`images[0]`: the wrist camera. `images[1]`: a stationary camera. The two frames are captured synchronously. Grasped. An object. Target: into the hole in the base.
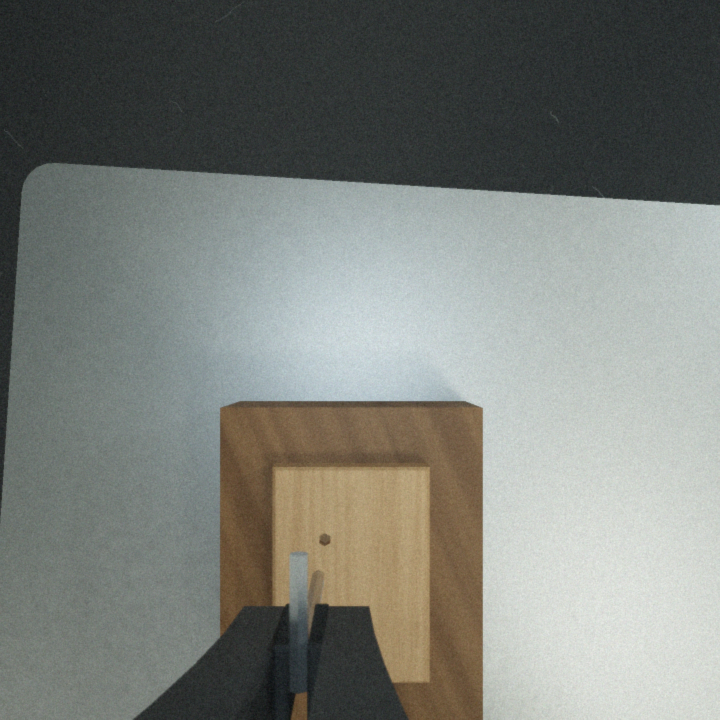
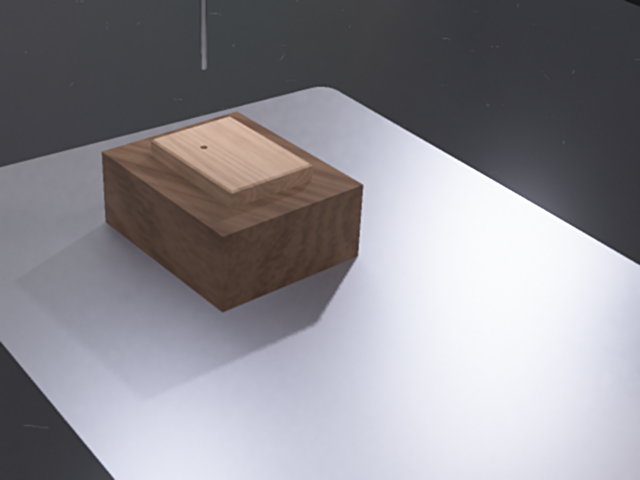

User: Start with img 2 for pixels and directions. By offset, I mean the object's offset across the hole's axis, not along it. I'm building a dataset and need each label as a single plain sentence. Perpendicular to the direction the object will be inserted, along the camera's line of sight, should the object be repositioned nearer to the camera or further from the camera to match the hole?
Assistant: It should be repositioned nearer to the camera.
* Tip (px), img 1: (318, 576)
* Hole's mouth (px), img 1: (324, 539)
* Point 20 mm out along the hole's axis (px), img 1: (320, 559)
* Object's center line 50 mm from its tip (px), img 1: (301, 667)
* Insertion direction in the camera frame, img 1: [0.00, 0.00, 1.00]
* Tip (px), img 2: (203, 68)
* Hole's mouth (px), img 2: (203, 147)
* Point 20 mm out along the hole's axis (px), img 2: (203, 105)
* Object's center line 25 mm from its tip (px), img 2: (203, 11)
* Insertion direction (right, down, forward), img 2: [-0.05, 0.86, 0.51]
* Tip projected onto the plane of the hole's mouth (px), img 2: (203, 146)
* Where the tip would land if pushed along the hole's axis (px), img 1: (325, 537)

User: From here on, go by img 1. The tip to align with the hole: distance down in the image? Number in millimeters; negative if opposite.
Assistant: 0

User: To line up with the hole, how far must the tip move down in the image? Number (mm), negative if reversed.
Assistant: 0

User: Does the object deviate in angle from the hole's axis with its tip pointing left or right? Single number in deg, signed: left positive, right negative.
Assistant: 0.1
